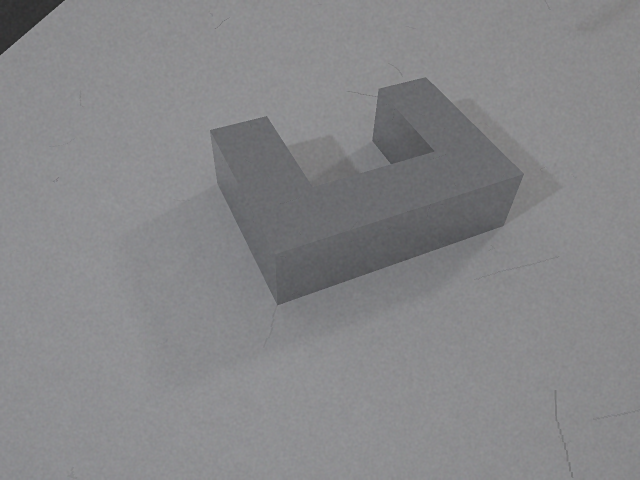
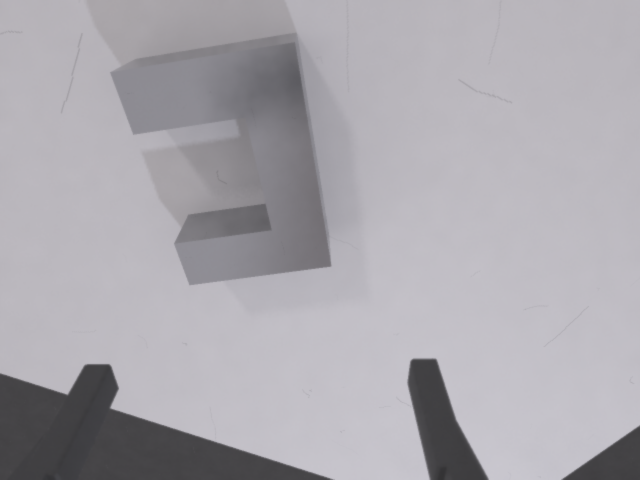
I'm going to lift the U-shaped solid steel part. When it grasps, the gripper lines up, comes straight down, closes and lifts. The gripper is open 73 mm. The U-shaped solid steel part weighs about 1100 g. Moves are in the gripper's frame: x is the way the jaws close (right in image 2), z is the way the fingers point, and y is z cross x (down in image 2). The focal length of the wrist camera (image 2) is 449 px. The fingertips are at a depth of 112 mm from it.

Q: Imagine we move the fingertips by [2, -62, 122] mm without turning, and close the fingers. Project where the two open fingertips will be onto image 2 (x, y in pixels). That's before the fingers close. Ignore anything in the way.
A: [193, 39] and [371, 37]

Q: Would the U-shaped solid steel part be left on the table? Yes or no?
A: Yes
